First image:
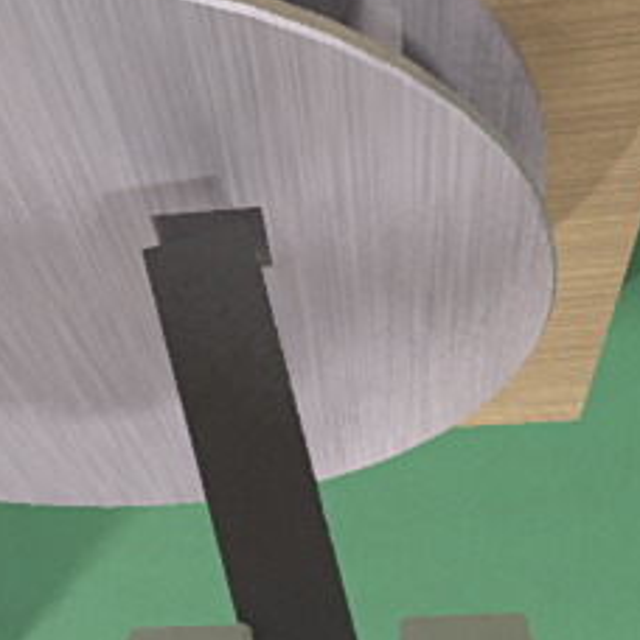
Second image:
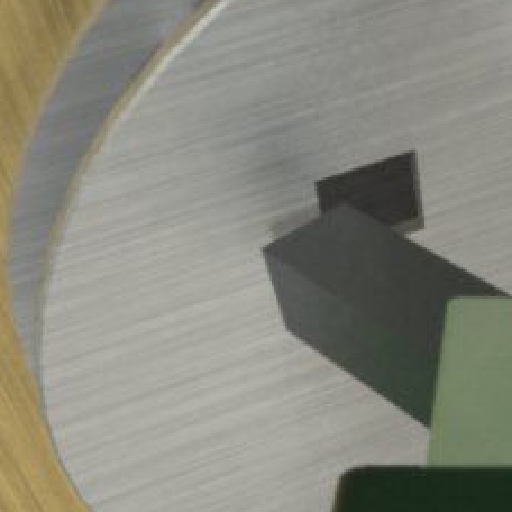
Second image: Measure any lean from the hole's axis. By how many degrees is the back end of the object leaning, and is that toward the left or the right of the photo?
19°, toward the right.
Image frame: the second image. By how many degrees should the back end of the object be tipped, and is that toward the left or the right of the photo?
19°, toward the left.
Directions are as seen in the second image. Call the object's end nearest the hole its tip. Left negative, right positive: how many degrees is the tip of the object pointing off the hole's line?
-19°
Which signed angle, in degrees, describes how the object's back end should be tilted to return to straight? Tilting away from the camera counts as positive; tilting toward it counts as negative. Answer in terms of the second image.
+8°
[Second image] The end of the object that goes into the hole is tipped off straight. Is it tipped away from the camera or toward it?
away
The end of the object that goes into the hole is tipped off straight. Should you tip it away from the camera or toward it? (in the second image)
toward
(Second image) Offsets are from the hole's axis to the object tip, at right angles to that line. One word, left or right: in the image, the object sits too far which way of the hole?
left
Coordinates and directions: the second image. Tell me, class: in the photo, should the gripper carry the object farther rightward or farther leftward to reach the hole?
It should carry it farther rightward.
